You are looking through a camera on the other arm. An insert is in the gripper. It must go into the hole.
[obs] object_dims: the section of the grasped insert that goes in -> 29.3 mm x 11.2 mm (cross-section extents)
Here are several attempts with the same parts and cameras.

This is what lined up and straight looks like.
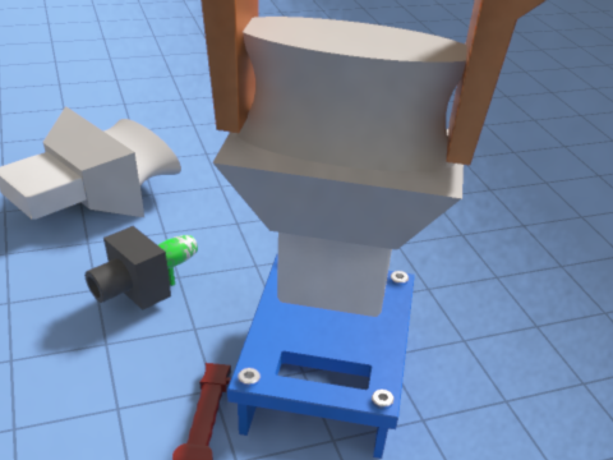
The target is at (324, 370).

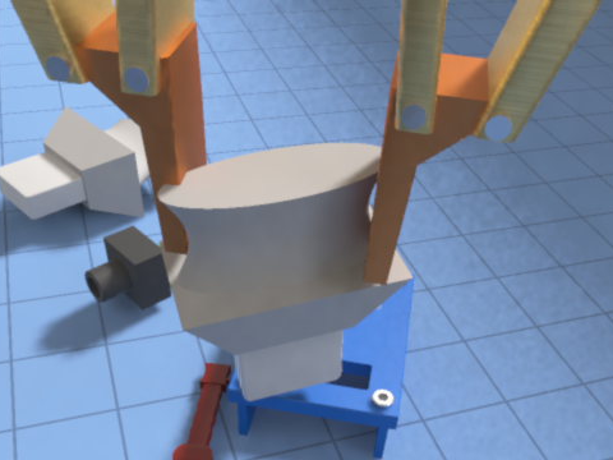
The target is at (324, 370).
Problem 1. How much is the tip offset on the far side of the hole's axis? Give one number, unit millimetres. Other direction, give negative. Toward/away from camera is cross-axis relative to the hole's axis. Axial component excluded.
-10.8
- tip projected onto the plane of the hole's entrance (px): (288, 392)
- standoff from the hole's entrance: 7.0 mm
